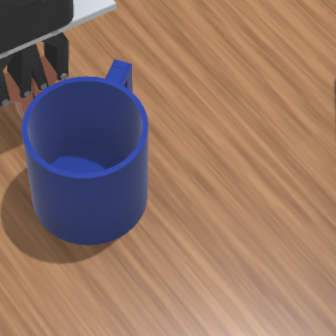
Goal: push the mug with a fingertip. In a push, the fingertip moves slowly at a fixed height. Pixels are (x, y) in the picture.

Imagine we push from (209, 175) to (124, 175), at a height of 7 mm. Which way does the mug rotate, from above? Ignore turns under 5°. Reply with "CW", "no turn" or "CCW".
no turn
